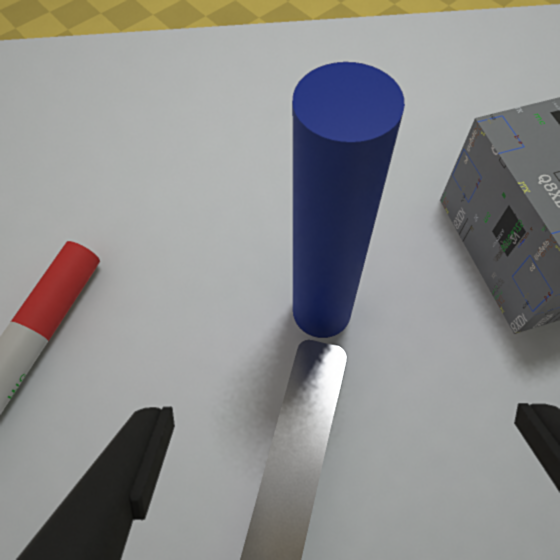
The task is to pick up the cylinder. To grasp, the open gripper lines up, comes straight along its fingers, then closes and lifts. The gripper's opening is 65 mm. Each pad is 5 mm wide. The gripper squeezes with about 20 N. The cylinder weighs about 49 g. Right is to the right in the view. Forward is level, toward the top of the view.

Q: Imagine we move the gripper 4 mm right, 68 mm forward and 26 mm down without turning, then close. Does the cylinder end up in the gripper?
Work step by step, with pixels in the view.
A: Open fingertips: [227, 207] and [442, 203]
Their height above the table: 70 mm
Way in: clear.
The fingers overlap it by 22 mm from their tips.
Width at the pads: 24 mm
Once gripped, the pads press on it head-on.
Weight: about 49 g
Center of mass: [330, 238]
The pads can hold that.
Answer: Yes
